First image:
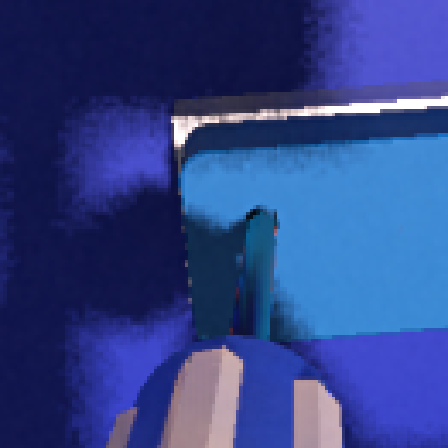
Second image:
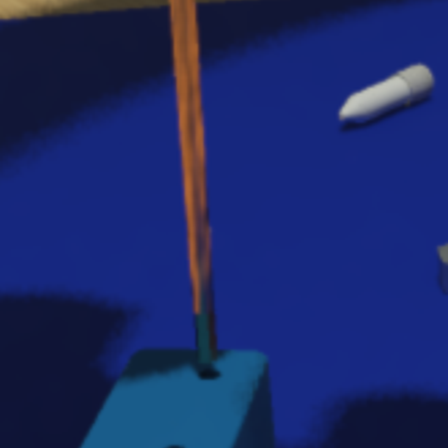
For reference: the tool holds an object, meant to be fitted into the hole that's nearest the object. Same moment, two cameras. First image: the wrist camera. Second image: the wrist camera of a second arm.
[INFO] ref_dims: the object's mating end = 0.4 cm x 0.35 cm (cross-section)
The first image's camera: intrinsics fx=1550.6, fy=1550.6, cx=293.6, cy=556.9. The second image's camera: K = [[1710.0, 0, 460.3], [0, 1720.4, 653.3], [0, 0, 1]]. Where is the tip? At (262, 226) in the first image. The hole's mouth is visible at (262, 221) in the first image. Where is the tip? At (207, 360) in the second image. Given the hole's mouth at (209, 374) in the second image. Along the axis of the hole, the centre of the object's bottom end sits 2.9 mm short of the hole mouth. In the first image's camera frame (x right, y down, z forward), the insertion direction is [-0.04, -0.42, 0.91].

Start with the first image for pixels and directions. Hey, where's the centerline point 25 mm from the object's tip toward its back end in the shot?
(257, 269)
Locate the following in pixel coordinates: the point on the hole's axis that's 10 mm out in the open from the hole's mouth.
(264, 238)
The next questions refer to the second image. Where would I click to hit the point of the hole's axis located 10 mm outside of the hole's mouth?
(203, 325)
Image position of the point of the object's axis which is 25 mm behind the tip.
(198, 230)
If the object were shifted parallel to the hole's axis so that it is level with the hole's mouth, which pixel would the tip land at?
(209, 374)
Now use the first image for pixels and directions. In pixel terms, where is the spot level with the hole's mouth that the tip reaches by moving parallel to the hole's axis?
(261, 221)
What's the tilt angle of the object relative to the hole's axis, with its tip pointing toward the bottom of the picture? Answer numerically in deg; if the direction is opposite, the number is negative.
1
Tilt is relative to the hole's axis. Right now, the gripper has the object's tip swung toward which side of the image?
Right
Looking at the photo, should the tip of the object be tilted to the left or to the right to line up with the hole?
To the left.
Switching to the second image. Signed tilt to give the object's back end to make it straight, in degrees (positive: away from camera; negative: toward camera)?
-2°
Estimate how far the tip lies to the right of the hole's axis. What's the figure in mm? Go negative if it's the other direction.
0.0
